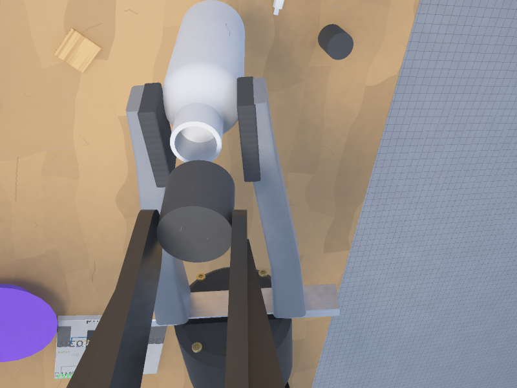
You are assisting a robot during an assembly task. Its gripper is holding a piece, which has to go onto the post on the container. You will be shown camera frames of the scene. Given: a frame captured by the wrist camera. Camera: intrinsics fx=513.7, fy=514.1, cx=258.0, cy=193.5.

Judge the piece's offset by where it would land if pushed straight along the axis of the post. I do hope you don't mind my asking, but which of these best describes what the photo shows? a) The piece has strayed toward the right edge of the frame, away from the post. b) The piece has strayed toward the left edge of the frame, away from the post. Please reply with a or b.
a
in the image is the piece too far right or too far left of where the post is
too far right
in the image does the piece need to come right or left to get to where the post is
left
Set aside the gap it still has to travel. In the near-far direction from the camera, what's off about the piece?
It's too far from the camera.
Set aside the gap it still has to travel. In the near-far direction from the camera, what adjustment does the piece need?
Move it nearer the camera.
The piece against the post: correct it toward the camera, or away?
toward the camera
